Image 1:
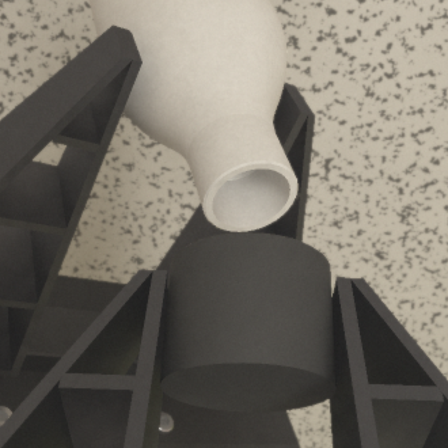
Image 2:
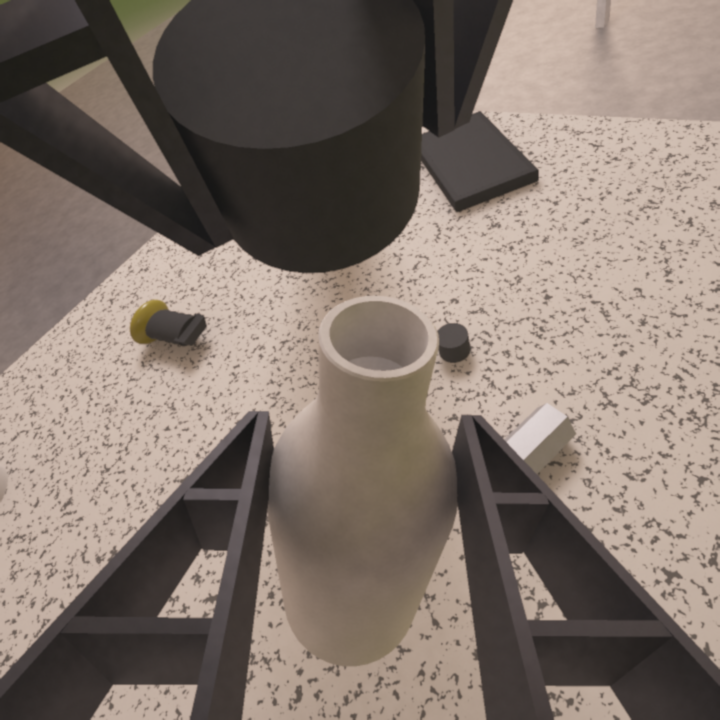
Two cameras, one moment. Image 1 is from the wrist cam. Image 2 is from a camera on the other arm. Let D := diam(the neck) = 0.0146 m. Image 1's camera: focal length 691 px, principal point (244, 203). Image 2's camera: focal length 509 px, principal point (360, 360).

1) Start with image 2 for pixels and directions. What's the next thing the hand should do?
Tilt the grasped lid's tail end 7° right and 20° to the far side, pivoting on its leading end. Shift the grasped lid 7.2 mm right and 2.5 mm to the near side. Then slide it straight on.
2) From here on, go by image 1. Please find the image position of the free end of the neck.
(251, 199)
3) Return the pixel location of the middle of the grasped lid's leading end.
(250, 268)
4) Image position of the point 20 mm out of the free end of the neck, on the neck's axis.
(294, 307)
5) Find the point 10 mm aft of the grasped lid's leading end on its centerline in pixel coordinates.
(248, 347)
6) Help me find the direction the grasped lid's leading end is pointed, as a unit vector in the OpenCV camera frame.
[0.02, -0.86, 0.51]
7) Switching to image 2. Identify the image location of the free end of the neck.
(379, 333)
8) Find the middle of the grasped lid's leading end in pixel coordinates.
(319, 189)
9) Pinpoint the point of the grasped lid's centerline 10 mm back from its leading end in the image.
(300, 103)
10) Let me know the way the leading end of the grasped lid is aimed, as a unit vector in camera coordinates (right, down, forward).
[0.08, 0.39, 0.92]
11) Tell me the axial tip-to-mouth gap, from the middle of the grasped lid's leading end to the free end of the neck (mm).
16.9 mm
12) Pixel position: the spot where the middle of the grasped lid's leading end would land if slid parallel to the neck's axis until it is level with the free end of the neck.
(320, 316)
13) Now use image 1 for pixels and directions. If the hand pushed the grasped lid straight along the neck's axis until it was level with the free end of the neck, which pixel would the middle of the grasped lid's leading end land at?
(217, 177)
